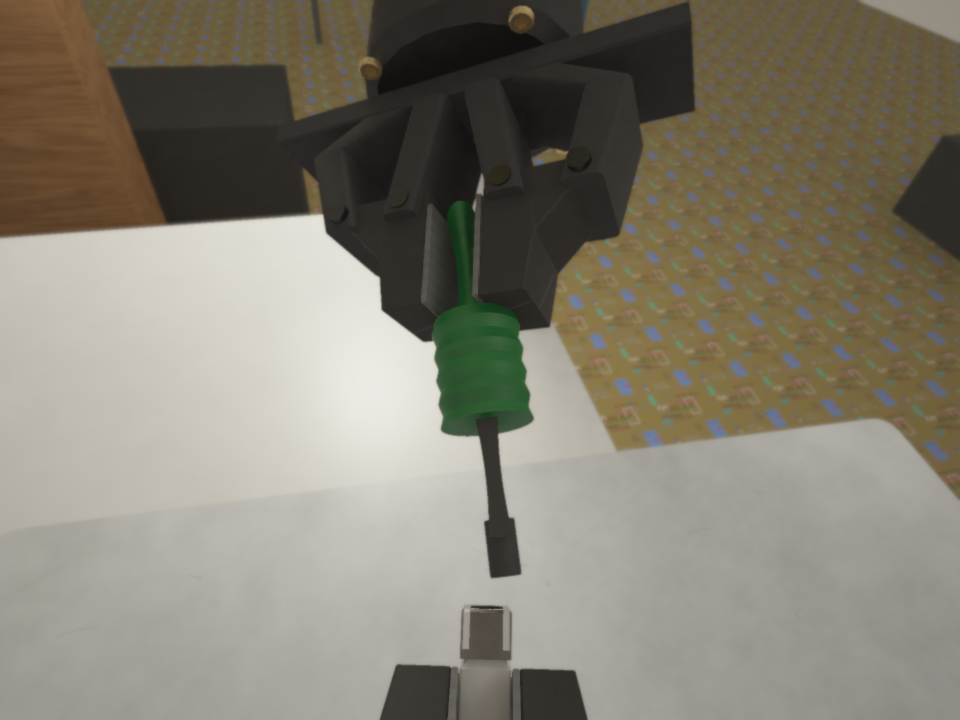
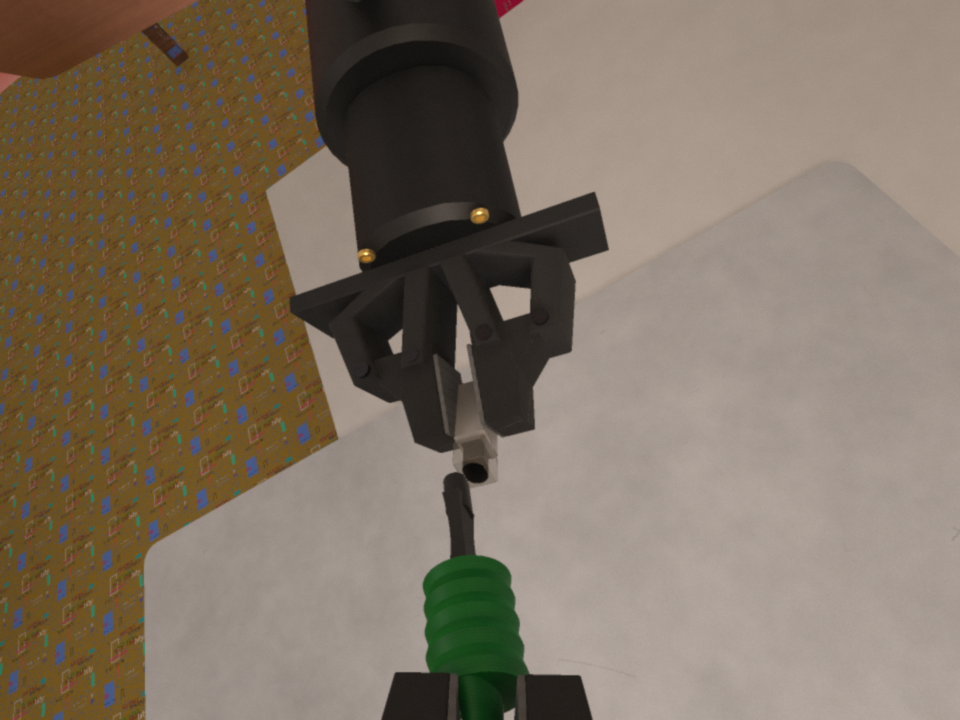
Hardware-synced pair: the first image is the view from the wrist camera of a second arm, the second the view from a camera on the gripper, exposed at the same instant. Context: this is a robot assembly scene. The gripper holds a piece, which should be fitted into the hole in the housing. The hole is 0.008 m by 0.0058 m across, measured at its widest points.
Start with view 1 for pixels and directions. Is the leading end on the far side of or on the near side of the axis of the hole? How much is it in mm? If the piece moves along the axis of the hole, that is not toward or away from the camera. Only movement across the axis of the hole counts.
near side, 4.0 mm
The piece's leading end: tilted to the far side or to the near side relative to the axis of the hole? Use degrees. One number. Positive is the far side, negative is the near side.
-1
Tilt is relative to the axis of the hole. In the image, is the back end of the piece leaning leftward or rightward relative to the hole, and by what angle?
Leftward, 8°
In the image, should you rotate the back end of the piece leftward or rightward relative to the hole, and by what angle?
Rightward, 8°
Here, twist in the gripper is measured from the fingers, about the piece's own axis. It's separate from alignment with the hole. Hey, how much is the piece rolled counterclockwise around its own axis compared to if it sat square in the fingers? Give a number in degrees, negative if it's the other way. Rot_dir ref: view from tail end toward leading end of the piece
+19
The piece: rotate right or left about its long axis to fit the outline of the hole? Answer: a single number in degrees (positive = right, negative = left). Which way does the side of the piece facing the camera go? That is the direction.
+2
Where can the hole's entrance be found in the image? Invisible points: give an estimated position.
(486, 607)
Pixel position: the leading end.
(506, 576)
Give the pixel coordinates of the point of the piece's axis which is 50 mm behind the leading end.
(473, 315)
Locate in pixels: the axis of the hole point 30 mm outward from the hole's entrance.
(490, 439)
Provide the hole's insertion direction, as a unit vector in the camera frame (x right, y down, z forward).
[-0.03, 0.94, -0.33]
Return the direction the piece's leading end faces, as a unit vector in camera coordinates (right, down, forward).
[0.12, 0.93, -0.34]
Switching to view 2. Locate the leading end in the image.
(456, 482)
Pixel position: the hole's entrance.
(475, 473)
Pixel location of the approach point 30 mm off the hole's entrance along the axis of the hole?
(471, 584)
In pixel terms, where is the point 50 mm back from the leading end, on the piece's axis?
(481, 706)
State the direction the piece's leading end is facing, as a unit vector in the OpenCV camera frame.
[-0.12, -0.58, 0.81]
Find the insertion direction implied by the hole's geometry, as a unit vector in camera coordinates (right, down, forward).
[0.02, -0.61, 0.79]
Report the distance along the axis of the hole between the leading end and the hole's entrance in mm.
5.3 mm
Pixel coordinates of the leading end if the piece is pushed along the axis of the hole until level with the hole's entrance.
(457, 465)
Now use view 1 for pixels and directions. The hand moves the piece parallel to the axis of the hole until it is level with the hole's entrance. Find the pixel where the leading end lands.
(505, 609)
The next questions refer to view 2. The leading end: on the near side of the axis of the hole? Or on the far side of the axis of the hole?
near side
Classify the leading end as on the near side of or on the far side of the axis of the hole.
near side
